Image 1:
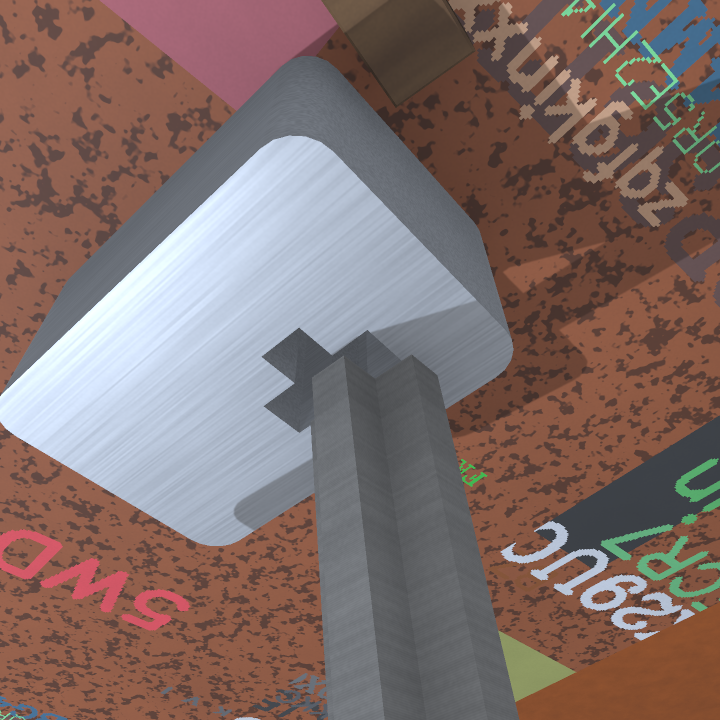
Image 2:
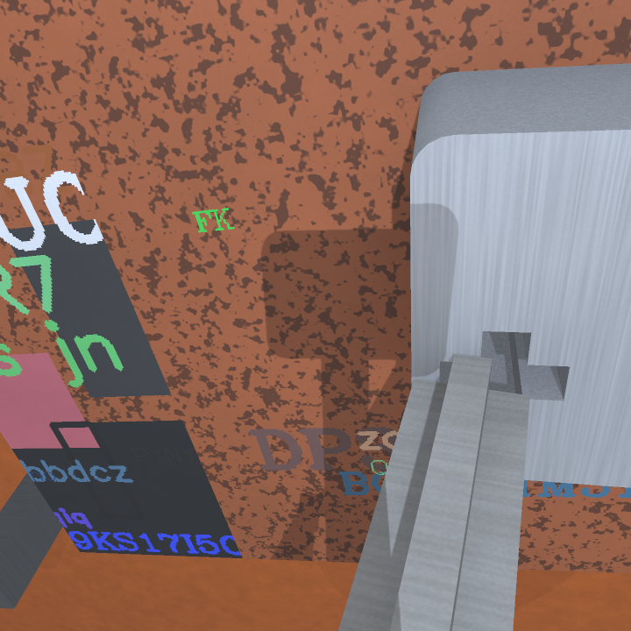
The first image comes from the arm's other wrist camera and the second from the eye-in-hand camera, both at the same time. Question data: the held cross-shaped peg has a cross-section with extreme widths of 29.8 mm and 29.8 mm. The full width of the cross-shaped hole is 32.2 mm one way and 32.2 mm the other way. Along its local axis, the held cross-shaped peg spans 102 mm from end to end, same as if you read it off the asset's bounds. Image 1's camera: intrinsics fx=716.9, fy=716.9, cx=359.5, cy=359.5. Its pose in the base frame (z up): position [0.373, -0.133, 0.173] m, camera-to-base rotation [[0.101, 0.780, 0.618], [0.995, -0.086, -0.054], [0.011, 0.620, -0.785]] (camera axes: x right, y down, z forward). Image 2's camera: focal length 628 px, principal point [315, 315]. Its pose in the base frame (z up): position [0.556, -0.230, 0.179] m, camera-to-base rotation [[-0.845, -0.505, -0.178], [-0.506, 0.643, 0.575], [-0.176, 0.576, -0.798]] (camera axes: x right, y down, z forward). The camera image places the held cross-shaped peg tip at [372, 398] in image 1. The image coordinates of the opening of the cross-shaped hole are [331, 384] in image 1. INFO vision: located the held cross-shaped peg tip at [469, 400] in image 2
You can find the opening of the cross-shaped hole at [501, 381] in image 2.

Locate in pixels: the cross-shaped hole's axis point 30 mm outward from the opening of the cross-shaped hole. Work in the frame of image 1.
[328, 484]

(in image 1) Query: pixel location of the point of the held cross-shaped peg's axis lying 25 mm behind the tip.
[385, 491]

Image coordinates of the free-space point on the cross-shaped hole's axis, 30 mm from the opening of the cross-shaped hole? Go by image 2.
[509, 469]

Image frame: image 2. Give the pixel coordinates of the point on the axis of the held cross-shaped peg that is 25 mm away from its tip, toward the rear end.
[456, 470]

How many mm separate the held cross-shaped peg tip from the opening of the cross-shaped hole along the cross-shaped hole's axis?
2.3 mm

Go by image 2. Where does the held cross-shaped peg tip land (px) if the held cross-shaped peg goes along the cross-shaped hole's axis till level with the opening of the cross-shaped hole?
[469, 394]

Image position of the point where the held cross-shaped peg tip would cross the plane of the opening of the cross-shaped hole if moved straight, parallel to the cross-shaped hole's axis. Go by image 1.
[372, 392]

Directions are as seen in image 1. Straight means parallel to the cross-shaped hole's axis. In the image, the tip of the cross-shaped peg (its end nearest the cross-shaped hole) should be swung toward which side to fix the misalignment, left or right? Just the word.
right

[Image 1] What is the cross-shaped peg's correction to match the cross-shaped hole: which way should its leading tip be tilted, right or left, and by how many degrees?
Right, 5 degrees

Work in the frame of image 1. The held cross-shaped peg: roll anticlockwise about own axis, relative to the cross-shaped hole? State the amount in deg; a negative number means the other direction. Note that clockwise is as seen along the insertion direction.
-1

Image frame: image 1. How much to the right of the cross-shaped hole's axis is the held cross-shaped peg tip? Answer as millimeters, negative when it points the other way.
9.3

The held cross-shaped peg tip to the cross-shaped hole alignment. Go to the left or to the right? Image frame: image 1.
left

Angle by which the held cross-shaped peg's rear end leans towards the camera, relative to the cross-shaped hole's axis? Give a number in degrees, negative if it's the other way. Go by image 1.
-6

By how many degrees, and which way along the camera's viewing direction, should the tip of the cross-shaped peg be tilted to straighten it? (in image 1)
6° away from the camera

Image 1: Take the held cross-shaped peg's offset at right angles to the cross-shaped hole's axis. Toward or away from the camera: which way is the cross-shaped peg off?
Away from the camera
